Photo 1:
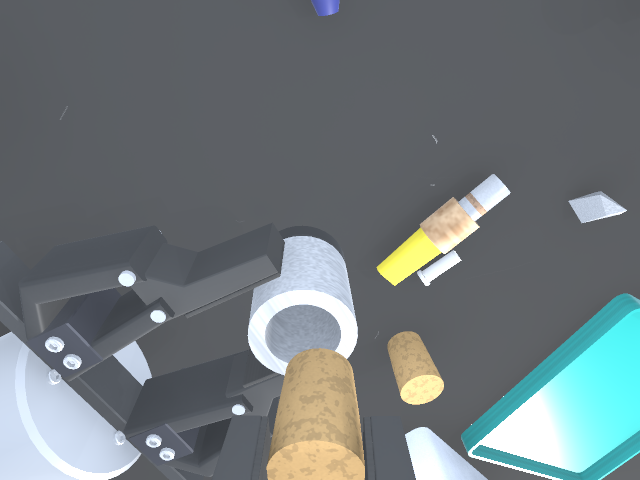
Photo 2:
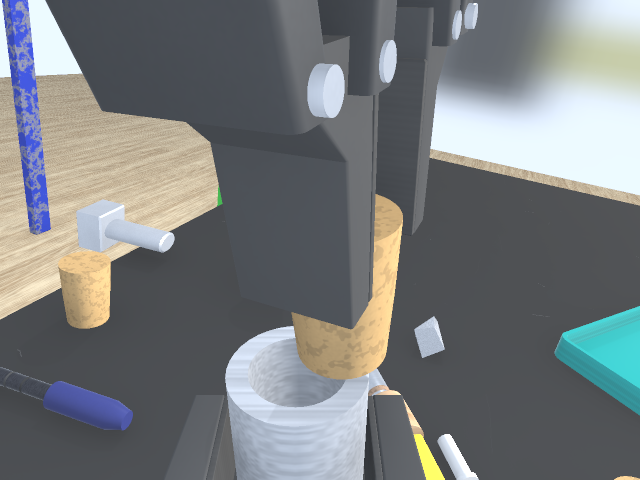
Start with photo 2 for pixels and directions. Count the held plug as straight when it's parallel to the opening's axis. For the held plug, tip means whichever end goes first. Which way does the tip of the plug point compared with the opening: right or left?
Right
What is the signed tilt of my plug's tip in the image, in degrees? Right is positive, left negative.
2°
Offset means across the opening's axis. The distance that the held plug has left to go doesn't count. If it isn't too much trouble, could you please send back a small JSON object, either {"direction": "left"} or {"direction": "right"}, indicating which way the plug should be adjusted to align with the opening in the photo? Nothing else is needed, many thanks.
{"direction": "left"}
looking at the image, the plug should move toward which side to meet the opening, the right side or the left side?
the left side
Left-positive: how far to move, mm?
9.8 mm
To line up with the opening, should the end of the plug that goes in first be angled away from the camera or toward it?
toward
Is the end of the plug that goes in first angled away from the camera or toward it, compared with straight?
away
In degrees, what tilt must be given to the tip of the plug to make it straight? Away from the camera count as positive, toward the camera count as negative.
-4°
